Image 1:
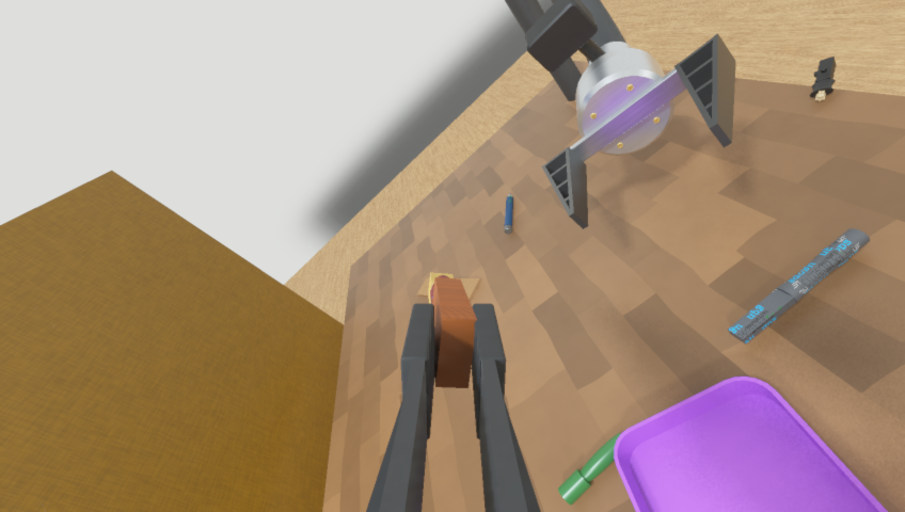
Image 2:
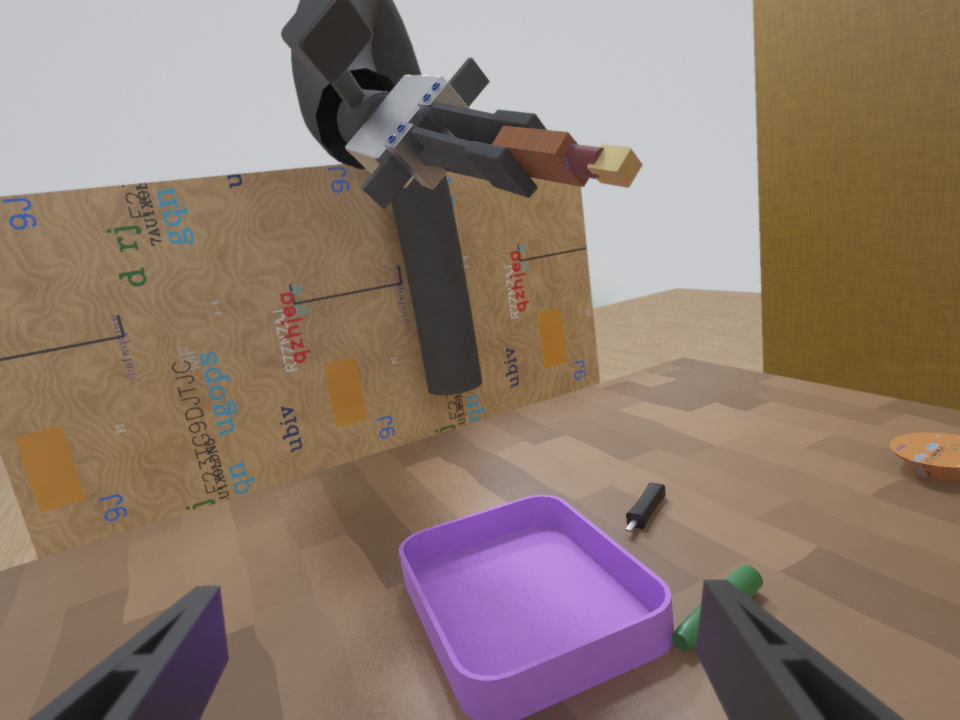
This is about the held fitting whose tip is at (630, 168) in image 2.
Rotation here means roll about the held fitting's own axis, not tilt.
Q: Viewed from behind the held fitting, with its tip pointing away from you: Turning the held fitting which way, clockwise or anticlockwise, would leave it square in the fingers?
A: anticlockwise
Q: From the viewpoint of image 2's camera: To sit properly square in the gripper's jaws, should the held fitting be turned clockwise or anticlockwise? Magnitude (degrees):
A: clockwise, 6 degrees
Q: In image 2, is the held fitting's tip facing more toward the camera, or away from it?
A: toward
